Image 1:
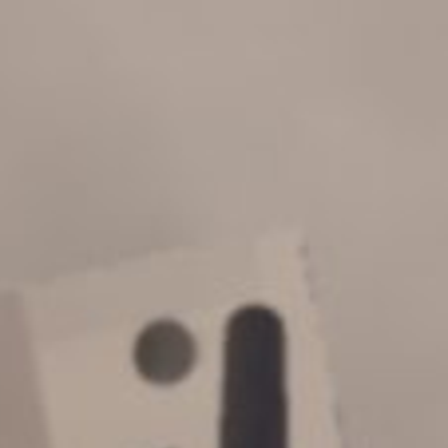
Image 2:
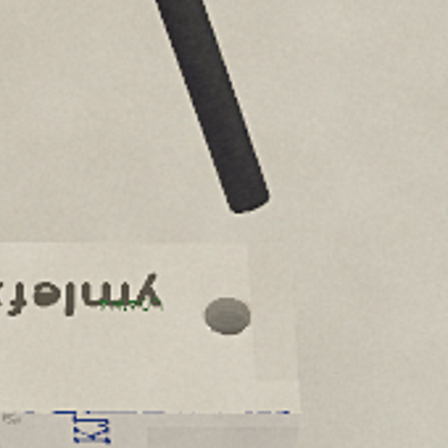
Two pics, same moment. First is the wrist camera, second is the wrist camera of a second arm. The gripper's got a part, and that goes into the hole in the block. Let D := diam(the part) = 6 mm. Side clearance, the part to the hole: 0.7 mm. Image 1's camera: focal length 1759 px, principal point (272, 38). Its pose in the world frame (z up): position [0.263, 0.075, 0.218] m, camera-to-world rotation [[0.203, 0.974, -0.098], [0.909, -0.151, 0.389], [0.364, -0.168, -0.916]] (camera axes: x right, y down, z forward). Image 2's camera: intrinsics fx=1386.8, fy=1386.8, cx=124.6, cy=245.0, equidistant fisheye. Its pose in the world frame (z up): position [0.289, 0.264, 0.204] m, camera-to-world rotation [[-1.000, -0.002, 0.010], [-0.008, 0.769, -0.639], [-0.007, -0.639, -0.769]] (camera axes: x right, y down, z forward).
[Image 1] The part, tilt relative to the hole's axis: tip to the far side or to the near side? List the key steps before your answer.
Tip at (254, 332)
20 mm back along its center line: (254, 427)
If it were straight, that would be at (338, 328)
The difference has a component of 73.8 px to the near side
At about 10.88 px/mm, that's 73.8 / 10.88 = 6.8 mm
Its tail end leans asin(6.8 / 20) = 20° that way, so its tip points to the far side
=> far side
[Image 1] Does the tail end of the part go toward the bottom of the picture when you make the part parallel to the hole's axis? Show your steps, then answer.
Tip at (254, 332)
20 mm back along its center line: (254, 427)
If it were straight, that would be at (338, 328)
The difference has a component of 96.5 px toward the bottom of the picture
At about 11.96 px/mm, that's 96.5 / 11.96 = 8.1 mm
Its tail end leans asin(8.1 / 20) = 24° that way, so its tip points toward the top of the picture
=> no
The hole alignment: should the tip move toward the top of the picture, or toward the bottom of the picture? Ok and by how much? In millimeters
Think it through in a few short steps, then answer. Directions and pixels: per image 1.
Tip at (254, 332), hole at (166, 352)
Gap along the axis ≈ 26.8 mm
Pushed straight in, it lands at (168, 335)
Its miss has a component of 16.9 px toward the top of the picture
Scale that way ≈ 9.25 px/mm
Offset = 16.9 / 9.25 = 1.8 mm
=> 1.8 mm down
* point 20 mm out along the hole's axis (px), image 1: (229, 351)
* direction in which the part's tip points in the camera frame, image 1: [-0.01, -0.24, 0.97]
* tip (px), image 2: (249, 202)
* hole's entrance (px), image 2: (227, 313)
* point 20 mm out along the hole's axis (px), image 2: (234, 230)
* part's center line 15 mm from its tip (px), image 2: (216, 107)
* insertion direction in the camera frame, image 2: [0.01, 0.64, 0.77]
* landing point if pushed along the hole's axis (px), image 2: (239, 316)
